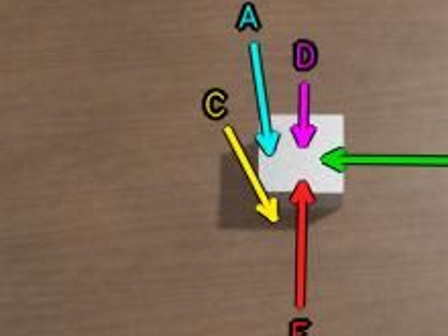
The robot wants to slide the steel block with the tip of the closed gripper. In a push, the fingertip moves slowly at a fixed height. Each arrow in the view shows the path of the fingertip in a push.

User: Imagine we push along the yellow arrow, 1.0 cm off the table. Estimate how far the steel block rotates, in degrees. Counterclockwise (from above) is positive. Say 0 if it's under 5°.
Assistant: 24
